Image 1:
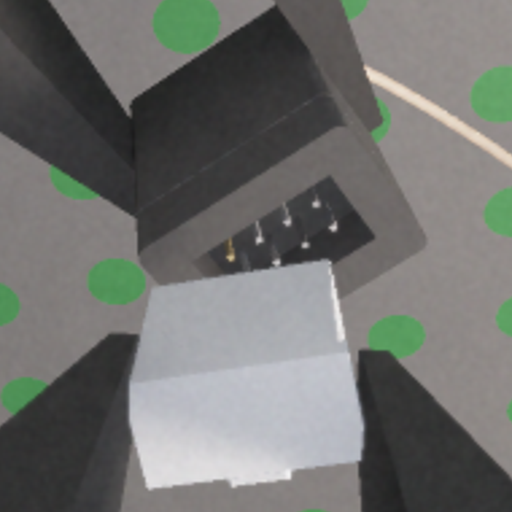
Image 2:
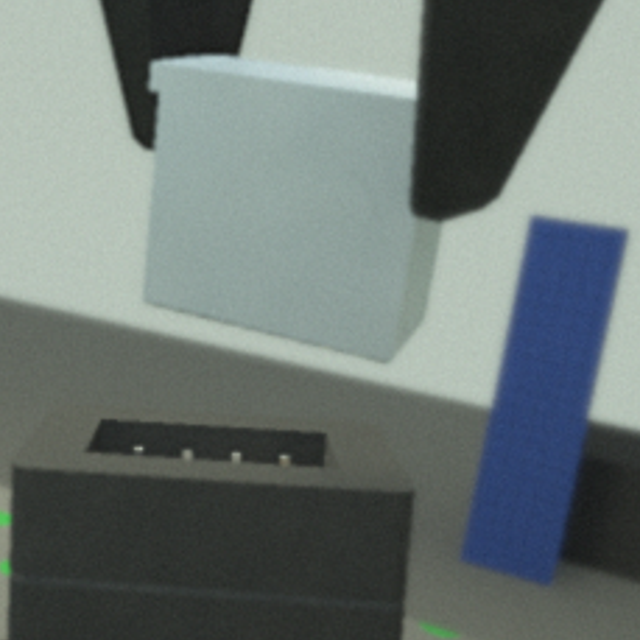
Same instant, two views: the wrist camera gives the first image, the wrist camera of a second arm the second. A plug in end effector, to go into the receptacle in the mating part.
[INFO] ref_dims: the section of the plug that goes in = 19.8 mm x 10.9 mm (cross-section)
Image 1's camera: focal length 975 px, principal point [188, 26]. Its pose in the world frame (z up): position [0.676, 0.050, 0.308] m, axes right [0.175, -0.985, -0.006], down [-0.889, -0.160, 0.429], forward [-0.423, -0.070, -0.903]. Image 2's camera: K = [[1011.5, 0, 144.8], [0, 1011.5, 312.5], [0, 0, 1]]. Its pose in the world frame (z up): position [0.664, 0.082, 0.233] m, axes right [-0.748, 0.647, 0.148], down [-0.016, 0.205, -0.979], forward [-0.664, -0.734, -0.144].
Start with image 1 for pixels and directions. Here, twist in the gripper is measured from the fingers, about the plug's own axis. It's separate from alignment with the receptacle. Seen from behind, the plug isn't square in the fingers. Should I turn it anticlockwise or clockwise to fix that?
clockwise
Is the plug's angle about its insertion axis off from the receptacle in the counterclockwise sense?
No.
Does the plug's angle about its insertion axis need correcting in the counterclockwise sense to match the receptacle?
Yes.
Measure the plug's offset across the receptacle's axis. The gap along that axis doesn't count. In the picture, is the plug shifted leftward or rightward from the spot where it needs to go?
It's shifted leftward.
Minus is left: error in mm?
-5.8 mm
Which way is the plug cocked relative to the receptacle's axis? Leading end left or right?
Right
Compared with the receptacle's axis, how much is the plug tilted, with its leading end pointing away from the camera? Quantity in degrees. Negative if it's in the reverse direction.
10
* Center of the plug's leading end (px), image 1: [249, 316]
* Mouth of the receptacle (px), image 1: [284, 249]
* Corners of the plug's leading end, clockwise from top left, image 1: [152, 286], [328, 258], [346, 346], [173, 371]
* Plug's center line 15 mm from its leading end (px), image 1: [246, 399]
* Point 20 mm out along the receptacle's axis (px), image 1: [317, 362]
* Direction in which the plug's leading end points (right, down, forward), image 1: [0.08, -0.25, 0.97]
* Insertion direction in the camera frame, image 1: [-0.08, -0.37, 0.92]
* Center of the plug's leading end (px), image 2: [283, 314]
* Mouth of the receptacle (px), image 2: [212, 442]
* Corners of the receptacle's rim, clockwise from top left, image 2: [101, 418], [326, 432], [340, 468], [84, 452]
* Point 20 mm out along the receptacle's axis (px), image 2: [225, 202]
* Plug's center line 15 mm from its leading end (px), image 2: [310, 124]
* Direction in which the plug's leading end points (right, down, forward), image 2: [-0.08, 0.94, 0.34]
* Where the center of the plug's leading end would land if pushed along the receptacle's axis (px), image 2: [274, 455]
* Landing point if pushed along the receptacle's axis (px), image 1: [236, 255]
